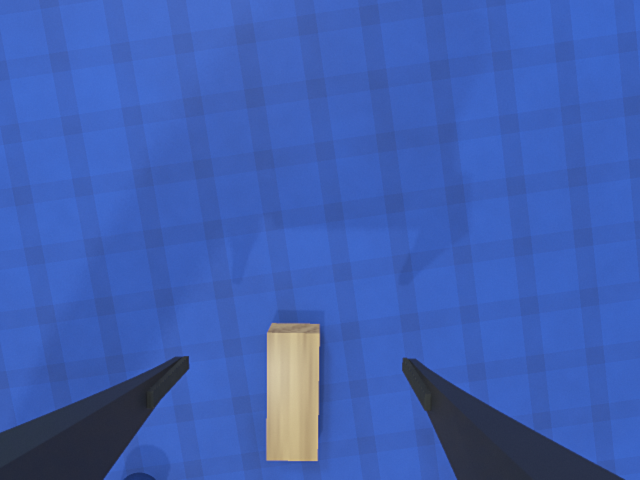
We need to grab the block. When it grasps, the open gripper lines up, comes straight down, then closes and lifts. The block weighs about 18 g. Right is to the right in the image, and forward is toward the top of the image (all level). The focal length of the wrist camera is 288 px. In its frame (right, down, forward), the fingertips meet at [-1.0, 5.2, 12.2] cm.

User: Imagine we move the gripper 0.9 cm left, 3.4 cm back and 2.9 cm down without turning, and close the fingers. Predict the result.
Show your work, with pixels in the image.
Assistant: Open fingertips: [199, 399] and [369, 401]
Their height above the table: 1.9 cm
Way in: clear.
Between the pads: nothing. They close 0.4 cm short of it.
Answer: The fingers miss it, and close on air.
